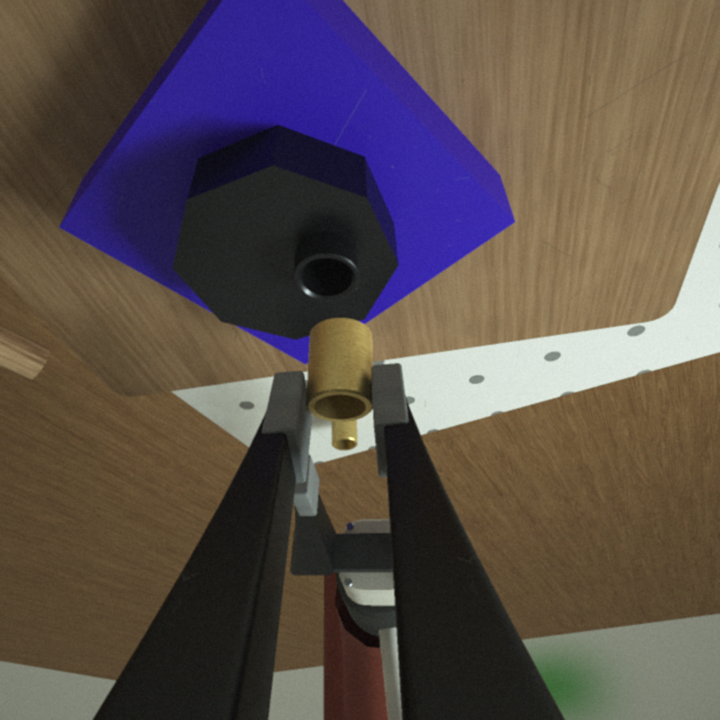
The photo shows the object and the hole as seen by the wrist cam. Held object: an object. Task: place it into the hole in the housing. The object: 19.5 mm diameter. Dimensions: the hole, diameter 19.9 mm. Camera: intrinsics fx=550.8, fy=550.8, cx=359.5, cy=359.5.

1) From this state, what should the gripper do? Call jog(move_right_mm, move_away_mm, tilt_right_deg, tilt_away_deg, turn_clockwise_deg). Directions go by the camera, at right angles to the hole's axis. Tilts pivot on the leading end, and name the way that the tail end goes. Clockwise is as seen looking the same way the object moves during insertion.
jog(-4.9, 16.3, 1, -5, 0)
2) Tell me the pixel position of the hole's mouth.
(326, 279)
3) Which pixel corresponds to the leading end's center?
(340, 336)
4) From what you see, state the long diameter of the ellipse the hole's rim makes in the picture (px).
52 px
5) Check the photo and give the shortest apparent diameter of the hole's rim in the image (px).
38 px
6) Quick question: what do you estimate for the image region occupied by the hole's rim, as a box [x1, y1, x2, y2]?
[300, 260, 352, 297]
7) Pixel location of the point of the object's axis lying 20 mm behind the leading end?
(340, 392)
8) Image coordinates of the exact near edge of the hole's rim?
(326, 259)
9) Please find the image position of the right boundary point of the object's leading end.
(372, 337)
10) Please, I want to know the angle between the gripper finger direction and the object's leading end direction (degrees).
23.6 deg
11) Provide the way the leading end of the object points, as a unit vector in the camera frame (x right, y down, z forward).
[-0.01, -0.84, 0.55]
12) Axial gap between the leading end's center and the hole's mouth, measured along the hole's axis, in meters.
0.0430 m
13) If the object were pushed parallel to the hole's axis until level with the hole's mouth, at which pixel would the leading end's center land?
(340, 246)
